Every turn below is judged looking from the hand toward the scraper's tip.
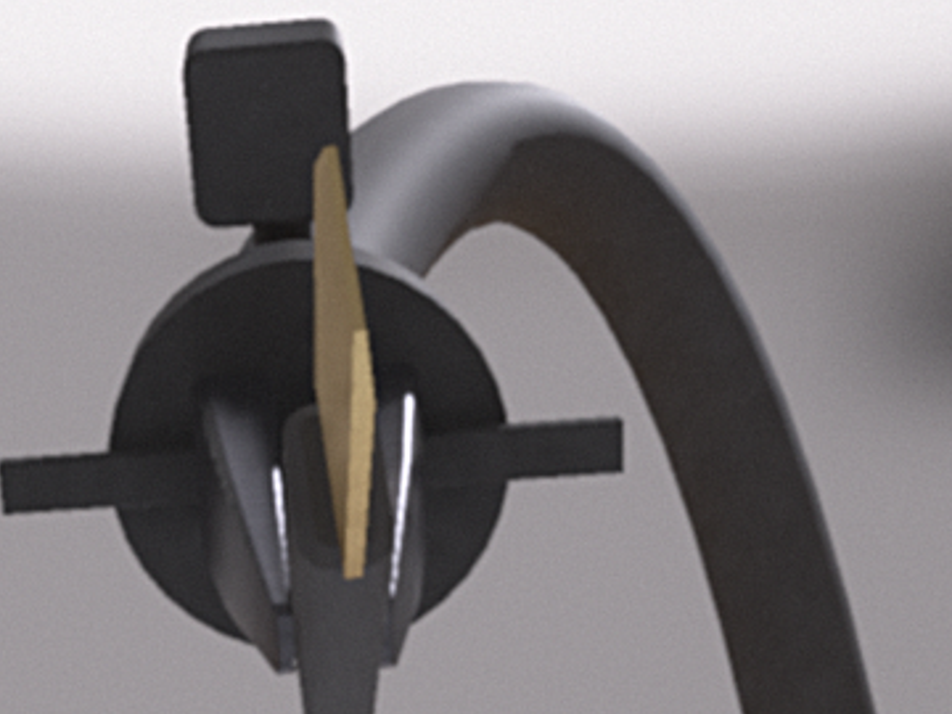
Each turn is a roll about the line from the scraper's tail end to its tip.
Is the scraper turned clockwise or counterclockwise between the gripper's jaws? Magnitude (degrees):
4° clockwise
